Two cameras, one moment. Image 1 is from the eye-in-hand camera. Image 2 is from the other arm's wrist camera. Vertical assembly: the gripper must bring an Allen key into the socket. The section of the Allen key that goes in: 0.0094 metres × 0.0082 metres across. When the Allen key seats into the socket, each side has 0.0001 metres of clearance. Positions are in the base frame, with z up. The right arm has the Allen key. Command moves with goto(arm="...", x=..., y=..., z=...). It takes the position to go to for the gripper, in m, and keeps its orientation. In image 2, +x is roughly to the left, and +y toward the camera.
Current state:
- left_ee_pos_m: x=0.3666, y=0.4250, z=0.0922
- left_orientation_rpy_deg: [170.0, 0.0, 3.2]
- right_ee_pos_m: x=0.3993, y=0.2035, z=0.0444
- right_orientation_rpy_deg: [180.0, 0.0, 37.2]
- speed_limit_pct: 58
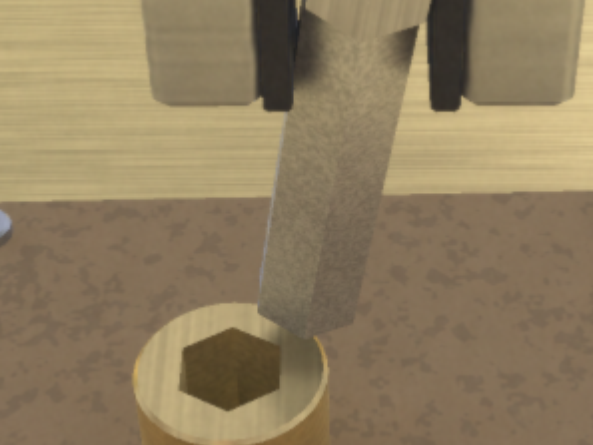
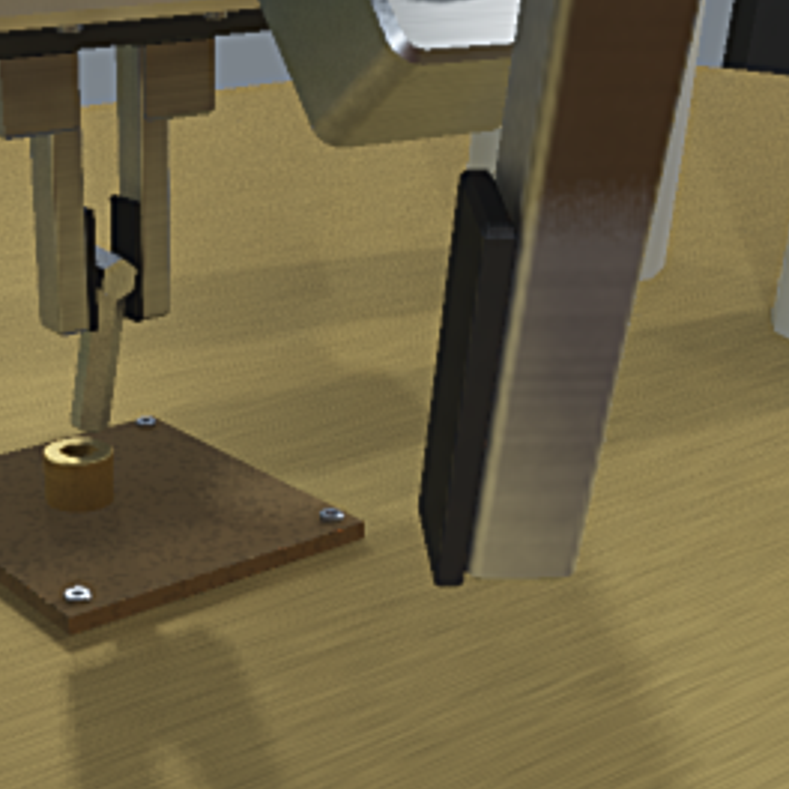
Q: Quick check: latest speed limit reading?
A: 58%
